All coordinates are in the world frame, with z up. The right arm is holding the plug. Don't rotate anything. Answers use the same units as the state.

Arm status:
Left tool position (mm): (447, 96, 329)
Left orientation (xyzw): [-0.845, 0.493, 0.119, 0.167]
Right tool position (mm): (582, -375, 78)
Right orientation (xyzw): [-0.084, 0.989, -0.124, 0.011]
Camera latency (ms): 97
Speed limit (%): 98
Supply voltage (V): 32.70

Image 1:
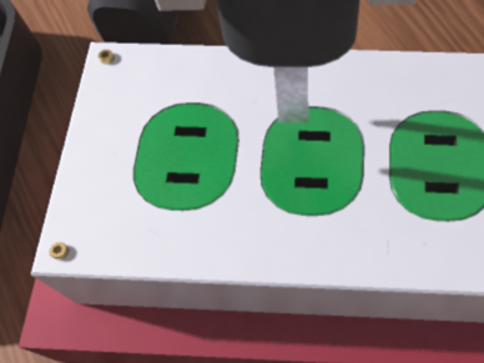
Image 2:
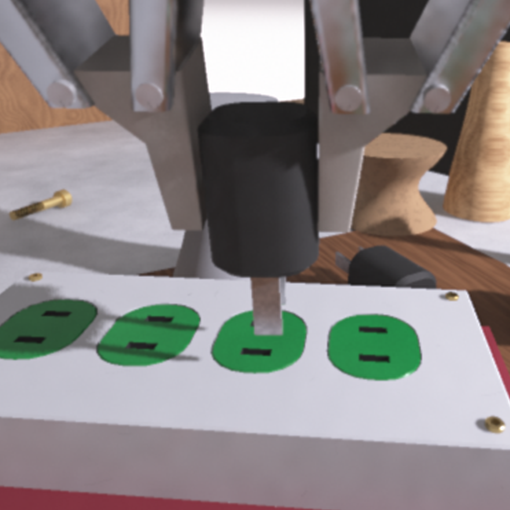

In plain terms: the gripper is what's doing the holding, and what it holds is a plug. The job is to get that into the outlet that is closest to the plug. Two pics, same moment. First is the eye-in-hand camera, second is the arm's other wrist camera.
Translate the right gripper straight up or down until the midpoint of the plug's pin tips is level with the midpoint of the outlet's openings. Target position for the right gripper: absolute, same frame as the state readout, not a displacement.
(582, -375, 67)
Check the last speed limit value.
98%
